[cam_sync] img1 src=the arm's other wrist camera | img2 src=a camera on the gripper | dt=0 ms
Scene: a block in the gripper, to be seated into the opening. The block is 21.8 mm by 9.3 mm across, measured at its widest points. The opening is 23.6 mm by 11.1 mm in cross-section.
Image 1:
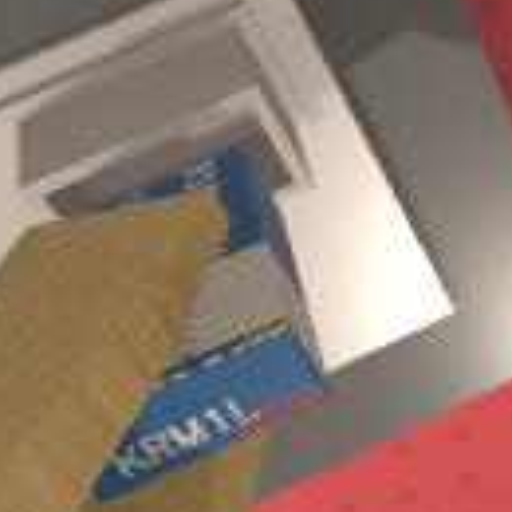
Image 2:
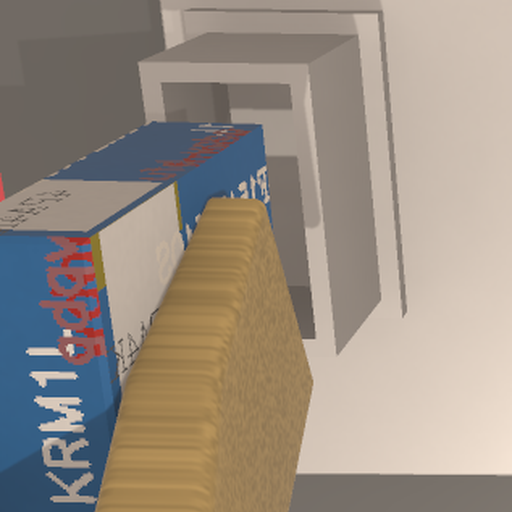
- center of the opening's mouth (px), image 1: (173, 189)
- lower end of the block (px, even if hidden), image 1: (166, 219)
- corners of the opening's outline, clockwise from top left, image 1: (41, 196), (249, 104), (295, 182), (100, 271)
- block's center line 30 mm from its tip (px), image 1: (189, 390)
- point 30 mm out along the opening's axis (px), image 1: (200, 347)
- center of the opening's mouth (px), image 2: (240, 214)
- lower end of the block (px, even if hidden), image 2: (222, 246)
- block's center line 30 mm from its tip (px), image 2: (66, 375)
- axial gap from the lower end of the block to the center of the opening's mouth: 5.4 mm
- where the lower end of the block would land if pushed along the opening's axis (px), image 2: (243, 229)
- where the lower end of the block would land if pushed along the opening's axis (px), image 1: (162, 194)
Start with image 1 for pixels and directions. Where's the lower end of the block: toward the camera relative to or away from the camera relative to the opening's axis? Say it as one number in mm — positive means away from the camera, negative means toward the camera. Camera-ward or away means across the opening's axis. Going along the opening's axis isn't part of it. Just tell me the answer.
0.5
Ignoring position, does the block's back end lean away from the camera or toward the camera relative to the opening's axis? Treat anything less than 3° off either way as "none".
none
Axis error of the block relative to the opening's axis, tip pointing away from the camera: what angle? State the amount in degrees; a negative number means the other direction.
0.1
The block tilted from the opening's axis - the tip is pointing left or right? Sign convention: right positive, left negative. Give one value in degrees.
0.4
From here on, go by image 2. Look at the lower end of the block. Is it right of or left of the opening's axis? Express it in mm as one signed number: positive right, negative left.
0.0
